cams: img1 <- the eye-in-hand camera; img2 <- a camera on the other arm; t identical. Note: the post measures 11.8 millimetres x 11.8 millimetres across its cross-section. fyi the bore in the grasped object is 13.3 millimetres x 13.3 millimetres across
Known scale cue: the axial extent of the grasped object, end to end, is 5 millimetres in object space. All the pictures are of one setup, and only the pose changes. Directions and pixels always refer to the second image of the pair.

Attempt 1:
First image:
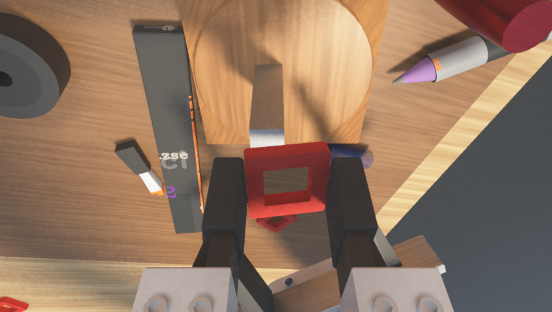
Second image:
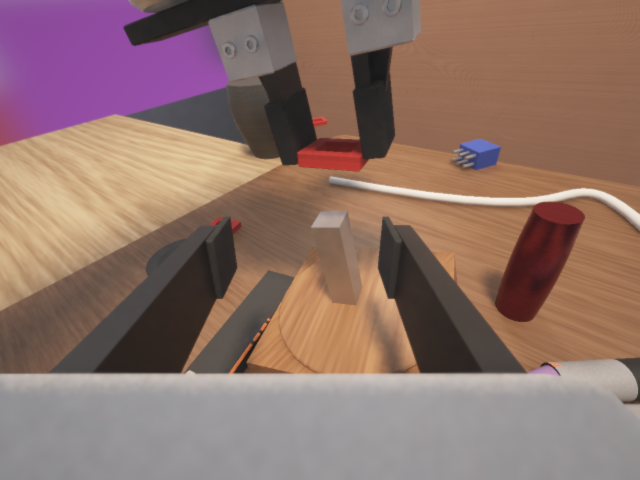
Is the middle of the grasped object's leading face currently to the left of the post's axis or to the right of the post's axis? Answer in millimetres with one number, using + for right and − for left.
+7.9
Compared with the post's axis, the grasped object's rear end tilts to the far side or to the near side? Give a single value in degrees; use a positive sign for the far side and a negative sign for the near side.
+3
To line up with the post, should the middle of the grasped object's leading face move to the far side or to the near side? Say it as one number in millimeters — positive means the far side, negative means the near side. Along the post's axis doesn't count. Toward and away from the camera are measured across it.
-3.8
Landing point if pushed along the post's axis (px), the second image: (347, 210)
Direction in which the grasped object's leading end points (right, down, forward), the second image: [0.05, 0.85, 0.52]
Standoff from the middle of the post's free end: 21.7 mm

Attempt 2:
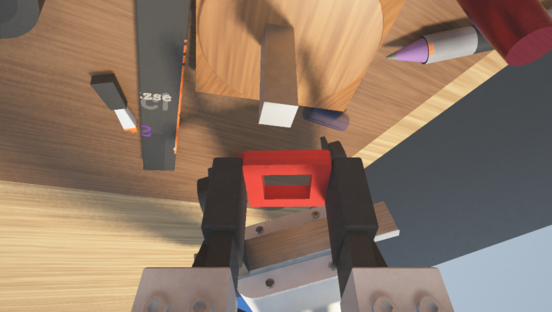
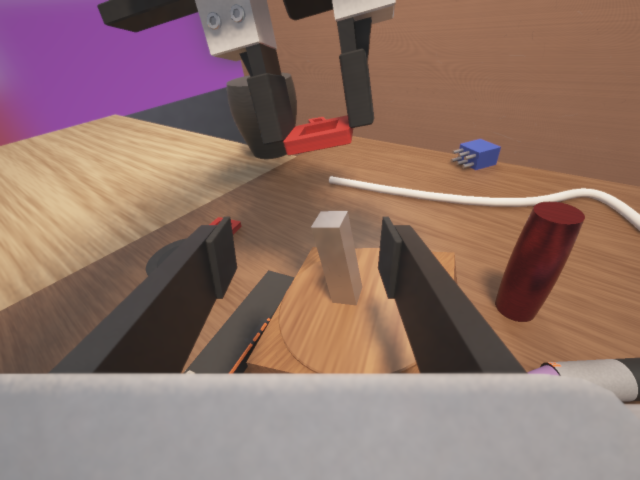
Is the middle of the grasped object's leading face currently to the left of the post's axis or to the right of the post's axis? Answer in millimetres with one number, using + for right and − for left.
+3.9
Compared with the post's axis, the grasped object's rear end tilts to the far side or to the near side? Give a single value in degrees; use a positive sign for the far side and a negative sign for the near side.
+2
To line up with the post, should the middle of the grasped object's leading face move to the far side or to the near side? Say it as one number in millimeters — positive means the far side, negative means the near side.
-7.5
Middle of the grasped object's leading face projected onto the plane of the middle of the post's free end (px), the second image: (336, 207)
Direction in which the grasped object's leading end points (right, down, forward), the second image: [0.22, 0.82, 0.52]
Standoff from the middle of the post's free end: 28.6 mm

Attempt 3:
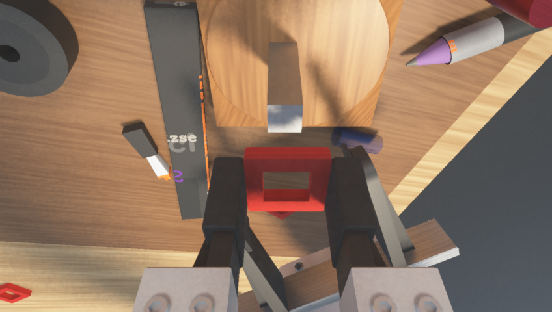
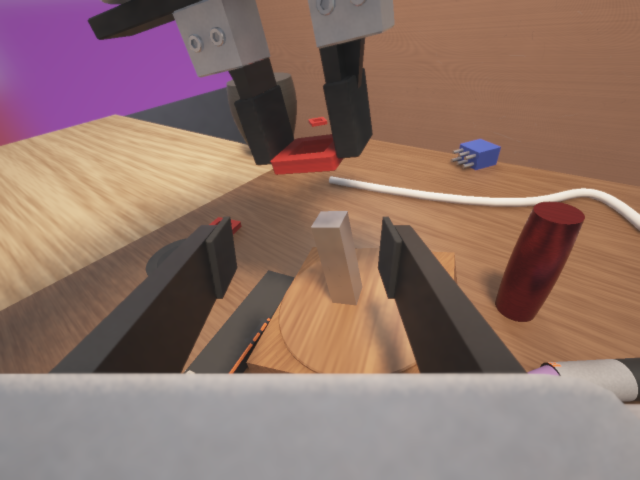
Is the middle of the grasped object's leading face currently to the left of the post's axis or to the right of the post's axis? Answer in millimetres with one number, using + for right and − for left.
0.0
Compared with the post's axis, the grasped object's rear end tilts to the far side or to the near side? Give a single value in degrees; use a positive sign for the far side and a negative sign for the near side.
0
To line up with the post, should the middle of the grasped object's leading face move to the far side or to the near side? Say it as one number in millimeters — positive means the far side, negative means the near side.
0.0
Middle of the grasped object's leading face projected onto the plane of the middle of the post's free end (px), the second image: (329, 219)
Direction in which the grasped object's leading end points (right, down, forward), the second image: [0.22, 0.80, 0.56]
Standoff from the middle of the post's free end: 25.1 mm

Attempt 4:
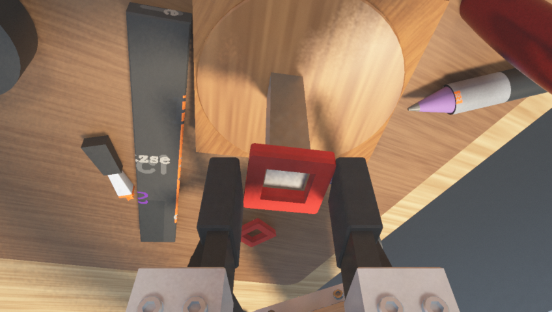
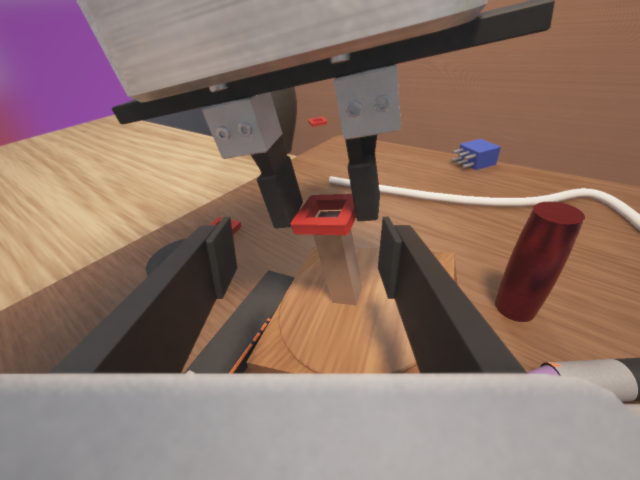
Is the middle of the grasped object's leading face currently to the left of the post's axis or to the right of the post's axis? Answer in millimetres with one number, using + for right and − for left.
-0.2
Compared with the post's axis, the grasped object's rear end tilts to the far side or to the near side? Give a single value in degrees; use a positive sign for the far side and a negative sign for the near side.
0
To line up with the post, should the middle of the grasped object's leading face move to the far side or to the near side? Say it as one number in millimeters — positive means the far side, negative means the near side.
0.0
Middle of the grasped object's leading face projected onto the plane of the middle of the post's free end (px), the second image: (329, 219)
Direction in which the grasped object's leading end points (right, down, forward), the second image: [0.22, 0.80, 0.56]
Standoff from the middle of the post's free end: 0.2 mm
